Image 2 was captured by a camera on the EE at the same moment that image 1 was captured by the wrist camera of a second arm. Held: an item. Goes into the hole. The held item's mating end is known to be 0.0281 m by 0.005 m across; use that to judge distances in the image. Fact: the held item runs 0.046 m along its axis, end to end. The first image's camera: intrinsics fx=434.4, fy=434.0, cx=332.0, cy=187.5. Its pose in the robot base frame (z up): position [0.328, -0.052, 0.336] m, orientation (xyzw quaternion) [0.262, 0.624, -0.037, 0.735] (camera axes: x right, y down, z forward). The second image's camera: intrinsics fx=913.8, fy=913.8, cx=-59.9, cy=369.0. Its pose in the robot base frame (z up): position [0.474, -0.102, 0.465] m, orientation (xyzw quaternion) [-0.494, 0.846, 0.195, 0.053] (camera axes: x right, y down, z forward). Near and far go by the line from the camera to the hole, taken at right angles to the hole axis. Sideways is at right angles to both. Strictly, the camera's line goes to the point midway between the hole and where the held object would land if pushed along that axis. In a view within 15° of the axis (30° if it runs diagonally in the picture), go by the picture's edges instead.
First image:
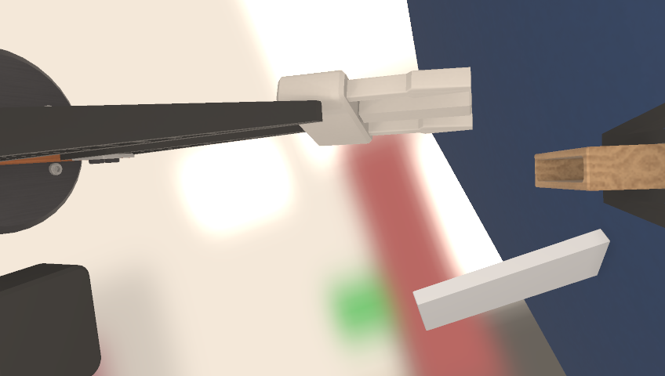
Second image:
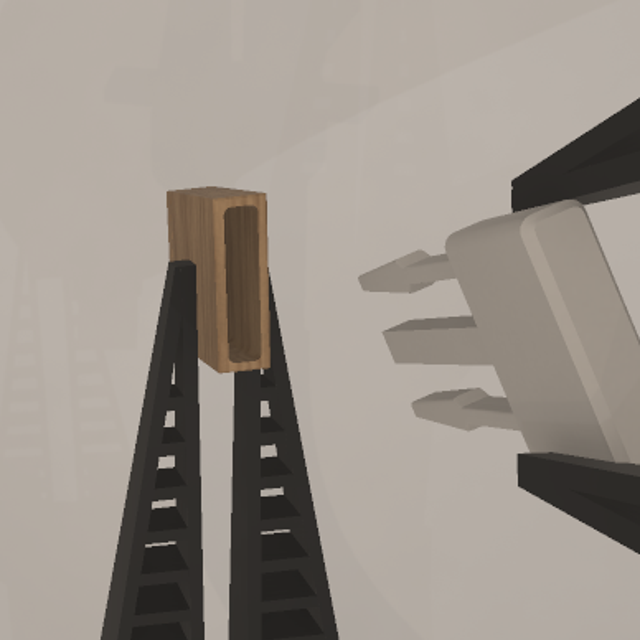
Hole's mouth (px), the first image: (557, 169)
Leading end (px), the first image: (471, 101)
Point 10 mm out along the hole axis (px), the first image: (517, 171)
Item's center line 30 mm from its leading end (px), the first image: (355, 110)
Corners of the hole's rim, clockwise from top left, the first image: (536, 160), (583, 155), (584, 182), (536, 181)
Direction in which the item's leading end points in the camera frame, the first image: [0.95, -0.02, -0.32]
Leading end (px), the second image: (400, 341)
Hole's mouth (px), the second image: (242, 285)
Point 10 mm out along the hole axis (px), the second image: (262, 293)
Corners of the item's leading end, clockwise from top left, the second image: (357, 276), (385, 264), (444, 406), (416, 418)
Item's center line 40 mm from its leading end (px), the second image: (569, 337)
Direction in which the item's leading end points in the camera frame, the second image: [0.00, -0.02, 1.00]
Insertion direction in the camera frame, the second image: [-0.02, -0.23, 0.97]
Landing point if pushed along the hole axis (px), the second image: (338, 316)
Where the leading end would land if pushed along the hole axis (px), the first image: (568, 96)
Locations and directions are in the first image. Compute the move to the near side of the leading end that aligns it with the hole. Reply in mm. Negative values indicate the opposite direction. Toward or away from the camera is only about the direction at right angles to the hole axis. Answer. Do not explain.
-7
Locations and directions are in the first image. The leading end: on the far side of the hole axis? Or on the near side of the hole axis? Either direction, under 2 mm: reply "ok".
Near side
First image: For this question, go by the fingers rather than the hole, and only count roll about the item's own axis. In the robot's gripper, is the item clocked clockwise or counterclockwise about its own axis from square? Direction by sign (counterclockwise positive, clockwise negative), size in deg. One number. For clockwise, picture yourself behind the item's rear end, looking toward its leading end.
21
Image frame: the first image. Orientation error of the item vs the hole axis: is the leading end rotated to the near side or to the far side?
Near side
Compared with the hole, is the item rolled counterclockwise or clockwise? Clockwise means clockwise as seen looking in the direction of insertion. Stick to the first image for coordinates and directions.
Counterclockwise
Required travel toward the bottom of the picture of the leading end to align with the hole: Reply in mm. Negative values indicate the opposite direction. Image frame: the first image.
18
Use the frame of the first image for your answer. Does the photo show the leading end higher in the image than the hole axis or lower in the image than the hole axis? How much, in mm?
Higher, 18 mm
